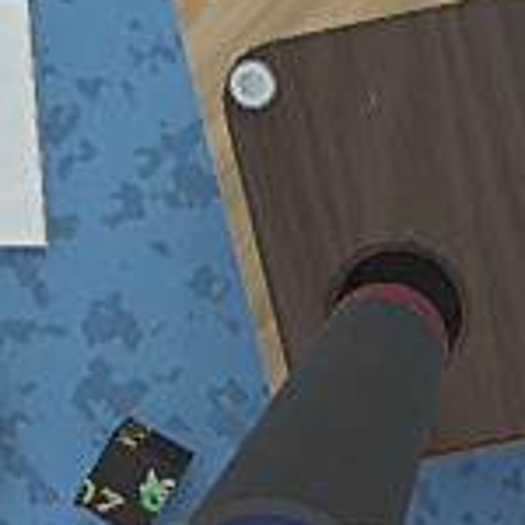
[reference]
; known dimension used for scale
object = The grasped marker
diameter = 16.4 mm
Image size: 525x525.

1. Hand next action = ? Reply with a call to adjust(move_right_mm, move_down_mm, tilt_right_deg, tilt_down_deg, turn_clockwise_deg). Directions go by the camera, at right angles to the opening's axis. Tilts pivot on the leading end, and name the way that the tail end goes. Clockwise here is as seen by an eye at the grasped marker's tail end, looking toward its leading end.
adjust(-0.6, 0.8, 0, 0, 0)
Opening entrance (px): [397, 314]
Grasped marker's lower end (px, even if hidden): [386, 342]
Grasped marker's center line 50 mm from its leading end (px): [345, 433]
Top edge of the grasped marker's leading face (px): [385, 289]
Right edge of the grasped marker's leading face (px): [440, 342]
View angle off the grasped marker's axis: 12°
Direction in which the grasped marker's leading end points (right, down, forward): [0.00, -0.24, 0.97]
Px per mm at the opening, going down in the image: 6.6
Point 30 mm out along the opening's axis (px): [379, 353]
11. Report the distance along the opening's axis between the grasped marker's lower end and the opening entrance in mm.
Hard to tell when looking along the axis: roughly 21 to 46 mm. A side view would settle it.
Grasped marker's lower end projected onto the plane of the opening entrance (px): [401, 309]
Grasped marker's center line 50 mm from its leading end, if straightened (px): [346, 433]
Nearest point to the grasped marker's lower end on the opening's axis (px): [382, 348]
